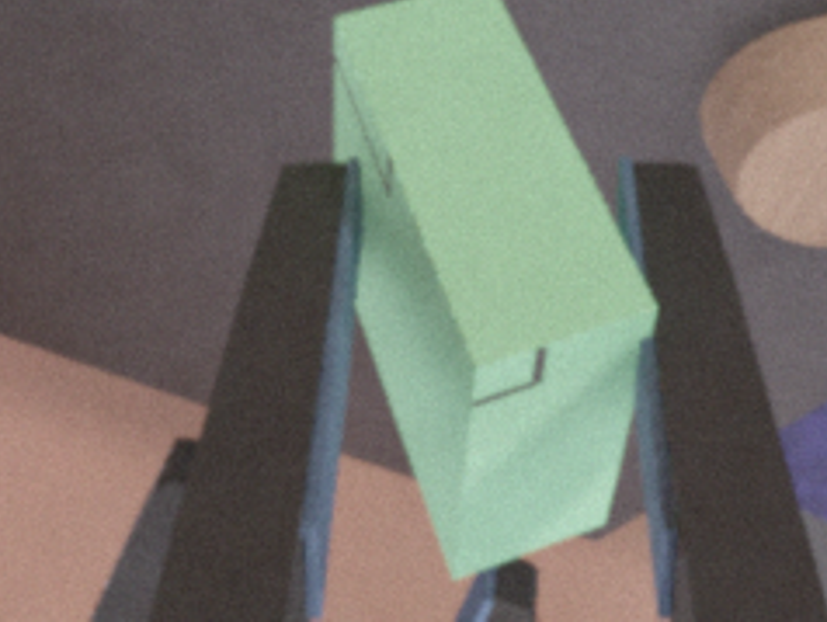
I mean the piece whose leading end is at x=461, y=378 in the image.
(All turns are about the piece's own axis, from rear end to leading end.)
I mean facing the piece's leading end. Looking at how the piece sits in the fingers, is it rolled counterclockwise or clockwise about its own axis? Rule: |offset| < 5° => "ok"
Clockwise
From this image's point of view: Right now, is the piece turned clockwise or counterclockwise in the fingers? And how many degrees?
21° counterclockwise
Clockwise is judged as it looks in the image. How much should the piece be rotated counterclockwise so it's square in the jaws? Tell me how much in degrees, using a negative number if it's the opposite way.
-21
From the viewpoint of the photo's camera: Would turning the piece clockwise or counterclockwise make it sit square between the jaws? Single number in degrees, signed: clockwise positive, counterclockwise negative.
21
